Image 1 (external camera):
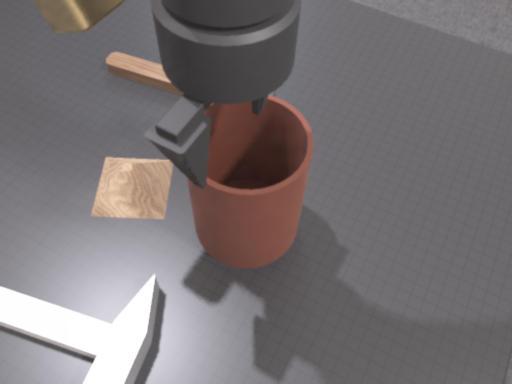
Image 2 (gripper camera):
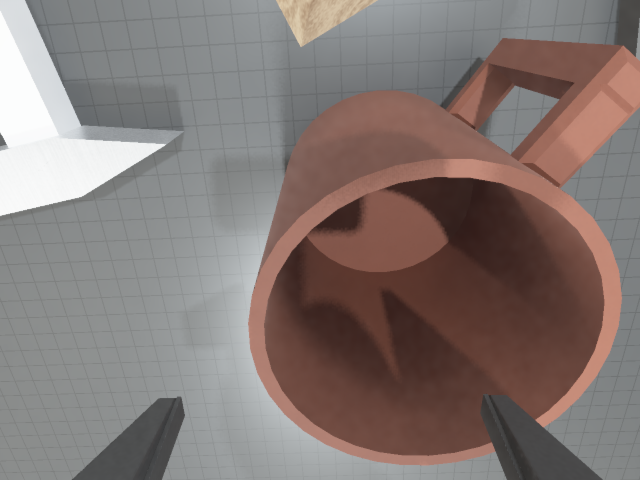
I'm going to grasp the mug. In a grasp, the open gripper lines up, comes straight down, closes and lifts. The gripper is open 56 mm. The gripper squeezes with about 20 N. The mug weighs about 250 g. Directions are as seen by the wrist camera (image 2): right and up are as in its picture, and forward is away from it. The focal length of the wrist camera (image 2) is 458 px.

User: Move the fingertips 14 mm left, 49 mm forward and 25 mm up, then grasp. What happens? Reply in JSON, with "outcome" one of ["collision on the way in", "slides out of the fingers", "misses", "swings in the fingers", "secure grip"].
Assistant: {"outcome": "secure grip"}
